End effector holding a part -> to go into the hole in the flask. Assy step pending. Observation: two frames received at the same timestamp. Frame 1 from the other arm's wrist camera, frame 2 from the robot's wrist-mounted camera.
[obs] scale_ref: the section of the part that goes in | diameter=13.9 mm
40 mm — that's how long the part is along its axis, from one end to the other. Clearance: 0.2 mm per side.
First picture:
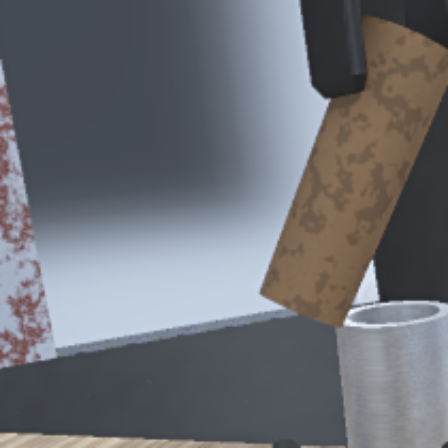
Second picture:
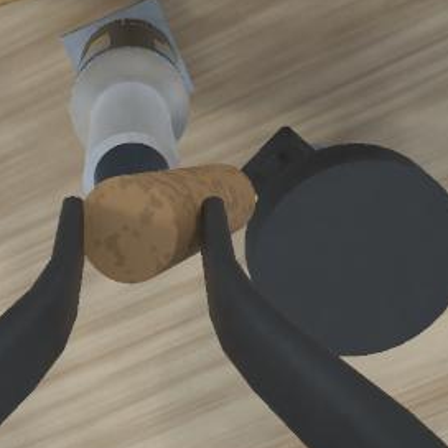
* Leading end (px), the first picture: (300,310)
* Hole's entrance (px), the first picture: (393,313)
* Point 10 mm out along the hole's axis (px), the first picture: (388,248)
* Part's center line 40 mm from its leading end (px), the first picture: (408,42)
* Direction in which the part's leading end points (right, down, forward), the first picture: [-0.38, 0.91, 0.18]
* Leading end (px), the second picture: (220,199)
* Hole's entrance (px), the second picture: (132,179)
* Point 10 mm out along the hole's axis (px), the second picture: (133,199)
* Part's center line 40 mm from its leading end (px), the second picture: (127,229)
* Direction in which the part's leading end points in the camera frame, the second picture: [0.40, -0.11, 0.91]
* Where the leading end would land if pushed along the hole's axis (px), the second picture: (218,192)
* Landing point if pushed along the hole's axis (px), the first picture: (303,333)

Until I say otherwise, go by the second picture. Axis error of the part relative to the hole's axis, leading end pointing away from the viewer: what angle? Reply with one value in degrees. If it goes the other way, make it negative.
+19

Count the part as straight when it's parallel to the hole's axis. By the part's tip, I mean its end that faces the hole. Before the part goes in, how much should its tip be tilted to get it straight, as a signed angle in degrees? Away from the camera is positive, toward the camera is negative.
-19°

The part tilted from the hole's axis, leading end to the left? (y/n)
No

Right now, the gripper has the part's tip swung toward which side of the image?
Right

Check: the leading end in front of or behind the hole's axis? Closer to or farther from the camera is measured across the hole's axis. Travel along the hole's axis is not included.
Behind
